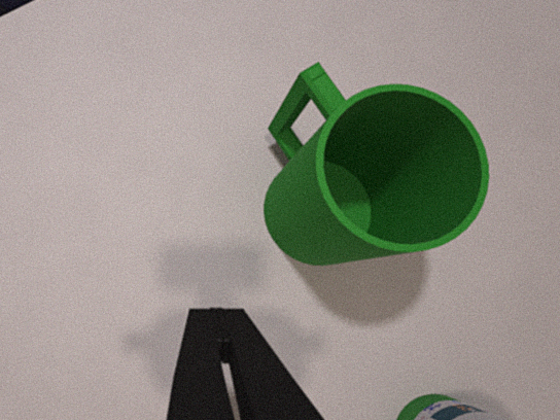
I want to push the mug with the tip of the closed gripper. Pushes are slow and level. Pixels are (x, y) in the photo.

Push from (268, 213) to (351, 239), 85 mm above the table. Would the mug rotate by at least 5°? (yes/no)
yes
